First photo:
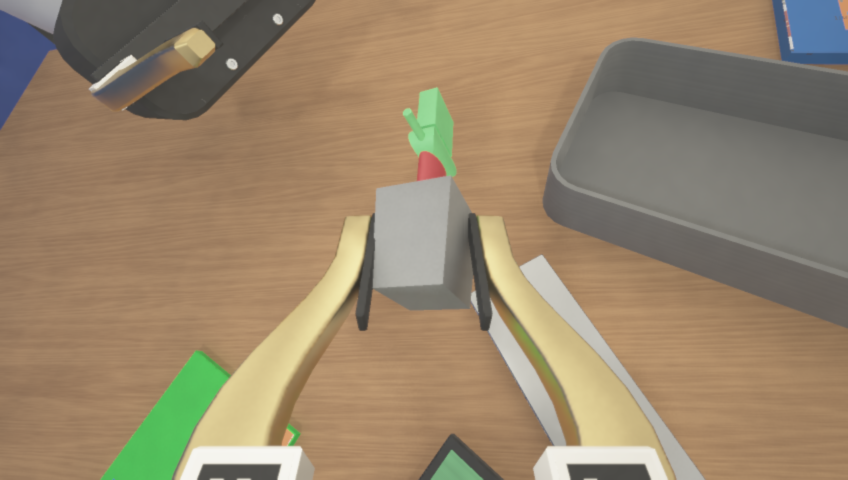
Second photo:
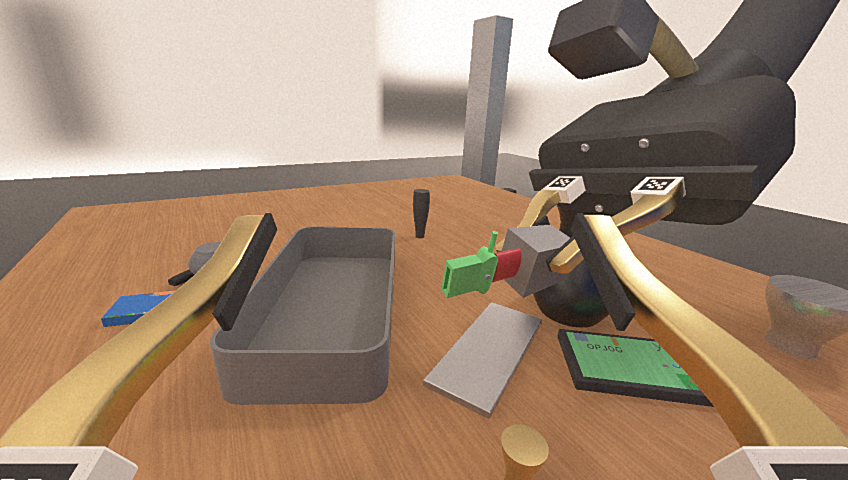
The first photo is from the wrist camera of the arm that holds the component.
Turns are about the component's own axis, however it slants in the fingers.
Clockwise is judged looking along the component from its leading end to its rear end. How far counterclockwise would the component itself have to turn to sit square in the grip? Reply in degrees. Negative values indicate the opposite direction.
22.3
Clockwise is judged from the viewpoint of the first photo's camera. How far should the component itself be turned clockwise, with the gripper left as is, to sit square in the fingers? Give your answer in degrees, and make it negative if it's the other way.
22.3
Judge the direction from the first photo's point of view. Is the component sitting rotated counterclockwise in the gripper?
Yes
